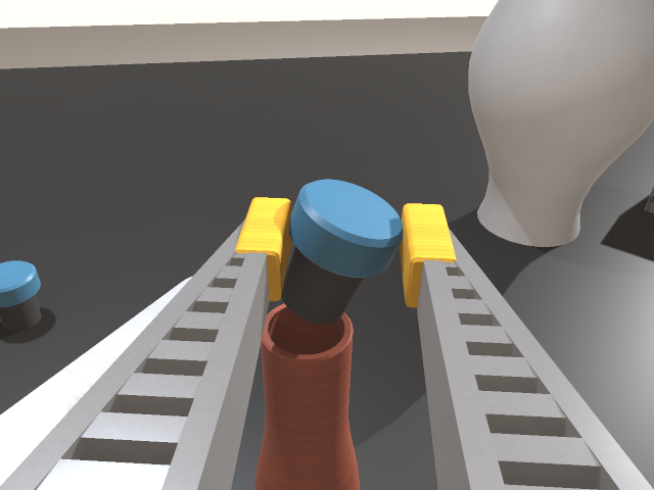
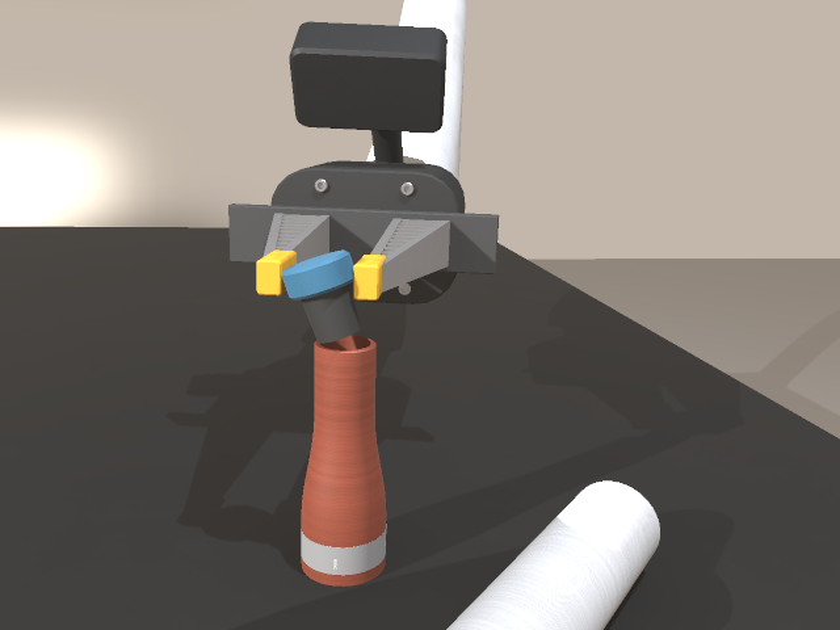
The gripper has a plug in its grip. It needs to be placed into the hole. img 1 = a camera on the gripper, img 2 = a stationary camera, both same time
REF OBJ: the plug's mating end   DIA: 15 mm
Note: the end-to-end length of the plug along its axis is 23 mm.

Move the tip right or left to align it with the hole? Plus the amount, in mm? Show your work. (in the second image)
Tip at (339, 334), hole at (345, 343)
Gap along the axis ≈ 3.8 mm
Pushed straight in, it lands at (339, 346)
Its miss has a component of 5.6 px left
Scale that way ≈ 3.31 px/mm
Offset = 5.6 / 3.31 = 1.7 mm
So: Right, 1.7 mm

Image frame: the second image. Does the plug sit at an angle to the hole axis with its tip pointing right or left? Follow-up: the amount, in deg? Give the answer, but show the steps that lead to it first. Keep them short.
Tip at (339, 334)
20 mm back along its center line: (318, 271)
If it were straight, that would be at (340, 268)
The difference has a component of 22.0 px left
At about 3.42 px/mm, that's 22.0 / 3.42 = 6.4 mm
Its tail end leans asin(6.4 / 20) = 19° that way, so its tip points right
So: Right, 19 degrees

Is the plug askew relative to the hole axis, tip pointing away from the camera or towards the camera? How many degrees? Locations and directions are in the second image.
Towards, 3 degrees

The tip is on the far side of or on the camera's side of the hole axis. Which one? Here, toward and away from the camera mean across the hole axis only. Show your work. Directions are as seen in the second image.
The second image: tip at (339, 334), hole at (345, 343)
The first image: tip at (312, 299), hole at (306, 327)
Let g be the gap along the axis, d the offset away from the second image's camera, and s the offset to the right in the second image
s ≈ -1.7 mm
In the second image it looks 2.5 mm out along the axis: 0.96 g + 0.28 d = 2.5
In the first image it looks 5.6 mm out along the axis: 0.75 g - 0.66 d - 0.06 s = 5.6
Solving: g = 3.8 mm, d = -4.0 mm
So: Camera's side
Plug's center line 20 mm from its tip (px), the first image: (347, 222)
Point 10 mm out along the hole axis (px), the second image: (345, 311)
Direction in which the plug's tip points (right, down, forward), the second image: [0.30, 0.93, 0.21]
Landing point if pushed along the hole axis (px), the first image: (312, 313)
